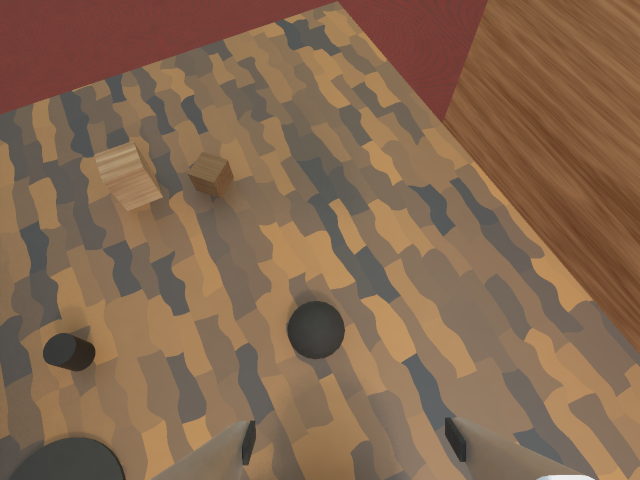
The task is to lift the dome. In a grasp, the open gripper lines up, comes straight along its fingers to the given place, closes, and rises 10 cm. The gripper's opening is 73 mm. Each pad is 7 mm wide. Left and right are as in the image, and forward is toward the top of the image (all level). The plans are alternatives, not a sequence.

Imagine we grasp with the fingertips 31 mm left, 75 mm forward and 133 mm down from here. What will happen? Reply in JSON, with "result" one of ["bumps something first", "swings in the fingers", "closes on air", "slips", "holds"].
{"result": "slips"}

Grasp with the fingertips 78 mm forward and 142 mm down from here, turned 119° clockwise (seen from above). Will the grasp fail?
Yes

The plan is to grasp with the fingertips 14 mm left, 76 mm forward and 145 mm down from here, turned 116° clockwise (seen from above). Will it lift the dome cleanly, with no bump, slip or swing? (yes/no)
yes
